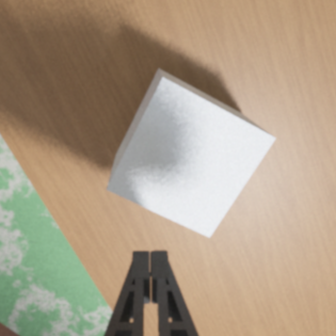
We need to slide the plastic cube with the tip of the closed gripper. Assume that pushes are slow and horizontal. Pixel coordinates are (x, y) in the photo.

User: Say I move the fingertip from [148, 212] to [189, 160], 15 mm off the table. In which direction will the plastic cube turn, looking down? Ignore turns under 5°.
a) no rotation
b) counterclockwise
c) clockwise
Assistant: b
